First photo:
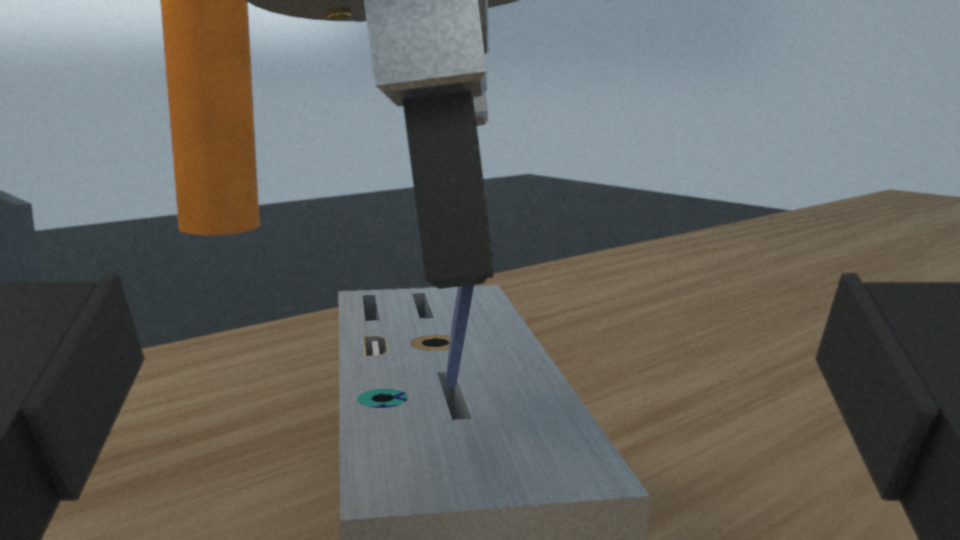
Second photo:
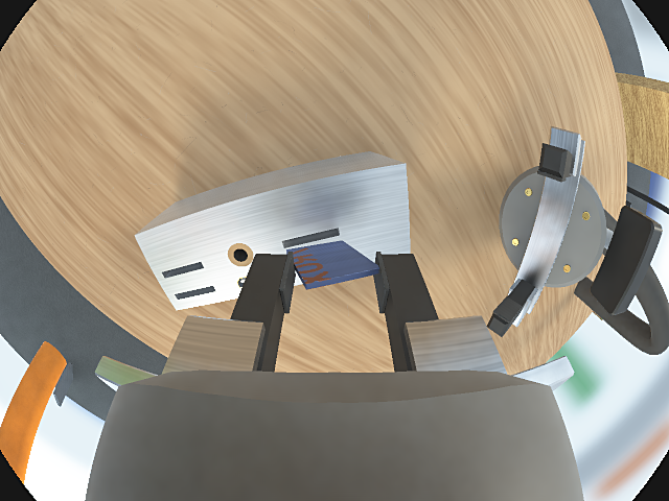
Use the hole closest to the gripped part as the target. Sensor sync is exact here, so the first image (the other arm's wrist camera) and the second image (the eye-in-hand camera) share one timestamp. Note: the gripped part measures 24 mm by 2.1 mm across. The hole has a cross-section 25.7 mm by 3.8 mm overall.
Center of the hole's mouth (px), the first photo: (453,394)
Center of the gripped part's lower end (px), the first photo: (453,354)
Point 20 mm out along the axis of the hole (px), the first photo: (452,300)
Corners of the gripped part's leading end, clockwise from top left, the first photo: (451,324), (461,326), (455,387), (445,386)
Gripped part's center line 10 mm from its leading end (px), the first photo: (461,311)
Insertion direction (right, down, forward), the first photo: [0.00, 0.97, 0.24]
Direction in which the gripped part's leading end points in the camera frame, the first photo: [-0.16, 0.89, 0.42]
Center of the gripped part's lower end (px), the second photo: (315,247)
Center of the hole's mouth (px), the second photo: (310,238)
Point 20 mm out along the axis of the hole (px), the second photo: (315,261)
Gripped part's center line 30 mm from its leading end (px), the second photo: (343,275)
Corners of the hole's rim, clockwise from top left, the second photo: (281,241), (338,227), (339,235), (284,248)
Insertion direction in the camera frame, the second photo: [-0.16, -0.47, 0.87]
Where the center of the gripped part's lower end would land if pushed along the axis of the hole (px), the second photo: (313,237)
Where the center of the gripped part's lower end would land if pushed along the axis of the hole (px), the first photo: (453,396)
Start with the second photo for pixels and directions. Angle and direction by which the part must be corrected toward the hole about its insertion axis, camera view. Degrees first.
9° counterclockwise
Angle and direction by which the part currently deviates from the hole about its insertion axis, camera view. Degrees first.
9° clockwise
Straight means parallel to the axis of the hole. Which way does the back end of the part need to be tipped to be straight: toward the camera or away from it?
The back end needs to be tipped away from the camera.
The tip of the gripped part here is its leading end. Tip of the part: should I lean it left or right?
Right.
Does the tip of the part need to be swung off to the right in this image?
Yes.
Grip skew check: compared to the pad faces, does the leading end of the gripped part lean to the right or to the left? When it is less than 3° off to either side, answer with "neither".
Left
